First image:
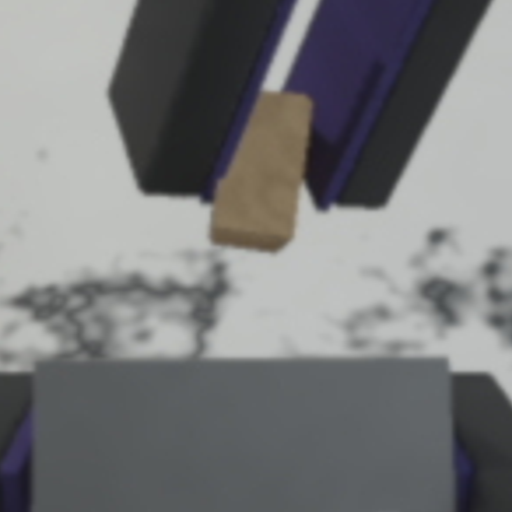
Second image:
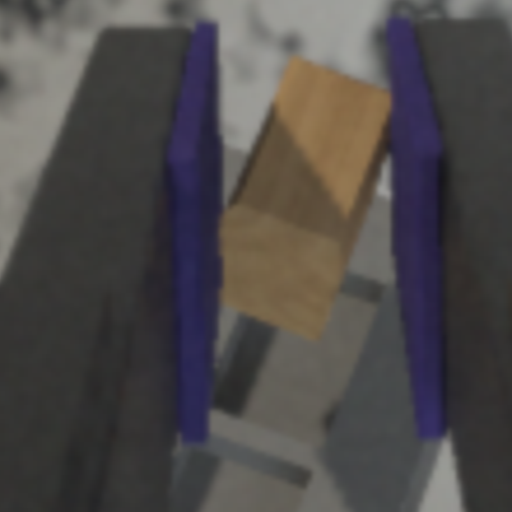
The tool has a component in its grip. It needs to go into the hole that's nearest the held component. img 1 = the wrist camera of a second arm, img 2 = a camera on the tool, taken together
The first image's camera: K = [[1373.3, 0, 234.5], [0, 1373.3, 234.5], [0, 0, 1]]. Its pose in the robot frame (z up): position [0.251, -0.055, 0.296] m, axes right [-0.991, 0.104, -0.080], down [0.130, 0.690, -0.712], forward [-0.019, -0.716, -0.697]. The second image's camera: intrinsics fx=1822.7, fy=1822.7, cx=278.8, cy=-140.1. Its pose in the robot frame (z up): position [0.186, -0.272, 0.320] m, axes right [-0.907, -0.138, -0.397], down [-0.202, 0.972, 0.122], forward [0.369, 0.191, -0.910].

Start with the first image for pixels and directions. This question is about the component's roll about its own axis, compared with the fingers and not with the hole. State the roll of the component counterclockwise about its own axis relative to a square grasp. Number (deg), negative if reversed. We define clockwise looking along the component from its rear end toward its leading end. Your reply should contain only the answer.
-21

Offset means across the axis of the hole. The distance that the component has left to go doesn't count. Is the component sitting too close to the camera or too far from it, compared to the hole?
Too far

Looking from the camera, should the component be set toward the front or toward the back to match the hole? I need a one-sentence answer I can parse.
It should be set toward the front.

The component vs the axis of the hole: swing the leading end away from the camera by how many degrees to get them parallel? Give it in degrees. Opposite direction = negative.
-2

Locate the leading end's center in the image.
(247,244)

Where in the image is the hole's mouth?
(250,379)

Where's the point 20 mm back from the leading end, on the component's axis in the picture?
(266,111)

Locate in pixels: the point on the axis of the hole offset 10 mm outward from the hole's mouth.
(249,309)

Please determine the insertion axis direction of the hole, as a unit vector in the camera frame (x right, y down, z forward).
[0.01, 0.99, -0.14]

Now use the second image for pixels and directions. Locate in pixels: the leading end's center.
(294,246)

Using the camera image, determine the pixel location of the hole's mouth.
(294,342)

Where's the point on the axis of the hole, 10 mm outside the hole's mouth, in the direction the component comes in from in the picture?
(293,298)

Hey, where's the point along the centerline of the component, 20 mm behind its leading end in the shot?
(316,156)

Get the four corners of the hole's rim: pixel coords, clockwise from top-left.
(269,244), (386,284), (322,449), (198,404)

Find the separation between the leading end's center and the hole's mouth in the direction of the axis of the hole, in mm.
20 mm

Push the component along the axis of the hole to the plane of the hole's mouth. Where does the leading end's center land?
(297,336)

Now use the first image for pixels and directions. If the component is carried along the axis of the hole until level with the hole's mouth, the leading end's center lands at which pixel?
(249,379)

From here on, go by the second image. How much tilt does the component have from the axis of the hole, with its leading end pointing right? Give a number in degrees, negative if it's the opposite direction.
-7
